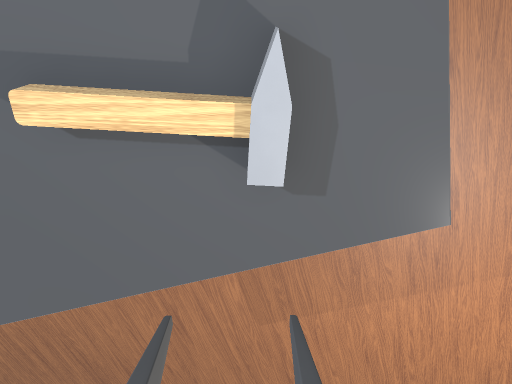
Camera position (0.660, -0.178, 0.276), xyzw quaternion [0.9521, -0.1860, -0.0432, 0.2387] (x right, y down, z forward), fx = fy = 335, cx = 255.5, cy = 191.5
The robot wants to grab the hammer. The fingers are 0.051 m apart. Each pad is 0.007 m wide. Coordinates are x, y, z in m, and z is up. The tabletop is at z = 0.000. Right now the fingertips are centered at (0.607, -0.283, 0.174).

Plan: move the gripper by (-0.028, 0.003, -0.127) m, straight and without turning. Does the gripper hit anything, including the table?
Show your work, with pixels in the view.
Path of the gripper's tip: (231, 319) to (206, 195)
Height above the table: 0.174 m to 0.047 m
Nothing is in the way.
Answer: No.

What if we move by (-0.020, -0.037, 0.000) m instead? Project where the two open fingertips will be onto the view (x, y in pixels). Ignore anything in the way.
(172, 378) and (276, 378)

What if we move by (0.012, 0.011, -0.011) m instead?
(189, 276) and (304, 275)

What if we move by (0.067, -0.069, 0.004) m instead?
(365, 382) and (470, 382)

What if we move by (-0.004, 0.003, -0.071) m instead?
(188, 225) and (270, 225)
